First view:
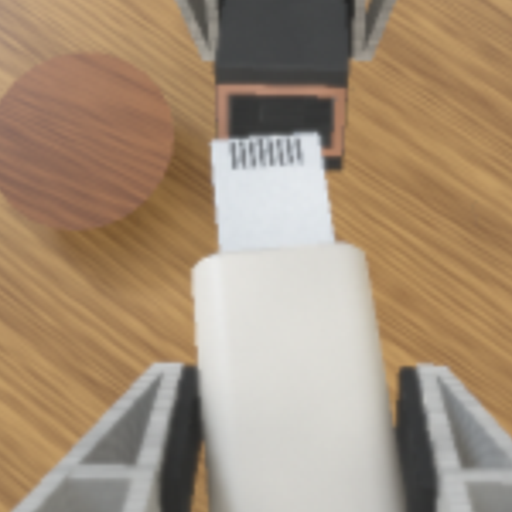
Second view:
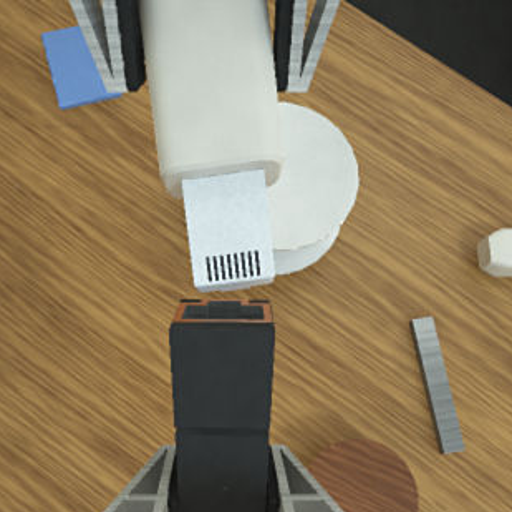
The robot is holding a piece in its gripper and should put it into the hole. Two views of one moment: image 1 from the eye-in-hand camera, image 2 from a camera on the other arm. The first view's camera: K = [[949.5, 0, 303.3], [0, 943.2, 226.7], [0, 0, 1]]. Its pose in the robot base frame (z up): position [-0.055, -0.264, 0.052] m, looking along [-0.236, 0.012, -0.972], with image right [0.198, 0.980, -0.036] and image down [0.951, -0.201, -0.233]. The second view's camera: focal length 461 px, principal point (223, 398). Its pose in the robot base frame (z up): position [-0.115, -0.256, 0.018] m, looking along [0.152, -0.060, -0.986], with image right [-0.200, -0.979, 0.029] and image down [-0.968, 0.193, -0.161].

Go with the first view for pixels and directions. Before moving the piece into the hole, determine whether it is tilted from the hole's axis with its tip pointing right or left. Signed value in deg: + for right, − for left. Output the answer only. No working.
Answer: -8

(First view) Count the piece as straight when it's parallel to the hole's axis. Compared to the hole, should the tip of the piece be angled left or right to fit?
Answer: Right.

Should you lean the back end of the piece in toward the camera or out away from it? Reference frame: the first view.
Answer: toward

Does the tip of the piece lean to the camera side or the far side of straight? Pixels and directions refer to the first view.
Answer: It leans to the camera side, by 22°.

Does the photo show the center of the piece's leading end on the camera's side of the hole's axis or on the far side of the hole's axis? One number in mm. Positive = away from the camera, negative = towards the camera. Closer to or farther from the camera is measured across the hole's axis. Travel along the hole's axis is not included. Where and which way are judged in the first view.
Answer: 2

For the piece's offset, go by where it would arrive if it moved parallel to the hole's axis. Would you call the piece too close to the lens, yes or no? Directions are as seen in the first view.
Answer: No
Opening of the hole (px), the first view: (280, 121)
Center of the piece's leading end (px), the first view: (264, 152)
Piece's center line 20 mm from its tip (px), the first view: (283, 317)
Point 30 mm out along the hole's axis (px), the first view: (272, 304)
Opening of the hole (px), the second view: (223, 312)
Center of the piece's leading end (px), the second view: (235, 285)
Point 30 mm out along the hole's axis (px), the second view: (223, 67)
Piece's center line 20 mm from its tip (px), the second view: (219, 145)
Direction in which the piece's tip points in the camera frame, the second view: [0.12, 0.99, 0.10]
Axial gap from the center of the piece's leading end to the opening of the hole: 4 mm
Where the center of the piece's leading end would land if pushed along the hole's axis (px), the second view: (235, 308)
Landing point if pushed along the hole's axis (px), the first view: (265, 135)

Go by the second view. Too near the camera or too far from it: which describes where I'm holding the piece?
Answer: Too far from it.

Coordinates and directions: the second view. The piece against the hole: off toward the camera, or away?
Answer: away
